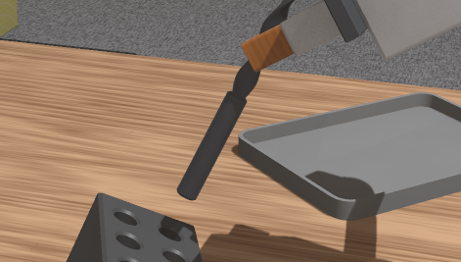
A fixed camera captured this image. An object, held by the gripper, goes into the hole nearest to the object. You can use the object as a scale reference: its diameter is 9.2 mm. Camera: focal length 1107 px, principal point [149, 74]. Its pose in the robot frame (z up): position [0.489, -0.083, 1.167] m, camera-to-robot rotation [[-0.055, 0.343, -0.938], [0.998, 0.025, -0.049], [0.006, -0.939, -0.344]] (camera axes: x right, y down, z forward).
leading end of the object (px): [185, 196]
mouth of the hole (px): [170, 232]
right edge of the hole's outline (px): [182, 238]
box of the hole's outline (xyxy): [159, 225, 182, 240]
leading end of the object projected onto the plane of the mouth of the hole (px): [168, 230]
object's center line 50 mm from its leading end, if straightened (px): [235, 92]
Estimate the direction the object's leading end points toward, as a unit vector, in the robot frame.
[0.21, -0.43, -0.88]
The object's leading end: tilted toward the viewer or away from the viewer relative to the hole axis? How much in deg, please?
toward, 9°
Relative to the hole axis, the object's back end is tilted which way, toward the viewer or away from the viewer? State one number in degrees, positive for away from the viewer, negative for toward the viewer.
9
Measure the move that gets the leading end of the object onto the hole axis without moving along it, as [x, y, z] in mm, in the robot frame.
[1.1, 1.0, -0.4]
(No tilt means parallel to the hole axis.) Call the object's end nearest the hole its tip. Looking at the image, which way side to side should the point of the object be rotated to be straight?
Right
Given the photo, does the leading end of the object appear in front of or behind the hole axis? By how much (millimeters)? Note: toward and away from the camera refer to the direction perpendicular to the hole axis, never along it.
behind, 1 mm
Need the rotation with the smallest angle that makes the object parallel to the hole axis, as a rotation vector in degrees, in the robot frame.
[3, 8, -3]
